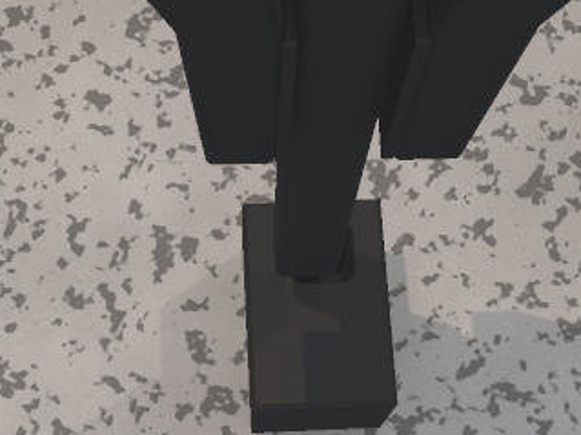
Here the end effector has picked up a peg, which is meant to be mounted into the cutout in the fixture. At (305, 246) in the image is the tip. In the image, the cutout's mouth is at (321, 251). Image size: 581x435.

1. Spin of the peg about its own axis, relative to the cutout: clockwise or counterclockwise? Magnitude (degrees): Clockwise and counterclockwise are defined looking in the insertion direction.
1° clockwise

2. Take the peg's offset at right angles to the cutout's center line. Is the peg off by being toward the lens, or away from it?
Toward the lens, 4.7 mm.

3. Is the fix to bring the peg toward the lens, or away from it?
Away from the lens, 4.7 mm.

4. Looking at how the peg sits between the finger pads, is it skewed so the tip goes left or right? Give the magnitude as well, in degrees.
0°

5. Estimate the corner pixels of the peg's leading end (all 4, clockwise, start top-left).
(272, 218), (335, 216), (338, 275), (274, 277)

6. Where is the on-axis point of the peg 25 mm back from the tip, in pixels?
(314, 188)

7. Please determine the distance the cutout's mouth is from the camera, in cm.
18.9 cm

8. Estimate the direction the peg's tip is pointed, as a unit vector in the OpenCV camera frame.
[0.00, 0.21, 0.98]

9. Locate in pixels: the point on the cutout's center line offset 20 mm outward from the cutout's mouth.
(329, 210)

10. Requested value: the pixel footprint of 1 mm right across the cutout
4.5

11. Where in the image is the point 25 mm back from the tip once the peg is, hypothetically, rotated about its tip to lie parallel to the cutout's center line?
(314, 188)

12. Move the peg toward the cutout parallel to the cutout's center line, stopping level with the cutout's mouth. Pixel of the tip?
(301, 268)

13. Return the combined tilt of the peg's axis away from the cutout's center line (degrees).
0

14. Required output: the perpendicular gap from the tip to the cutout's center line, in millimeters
5.9
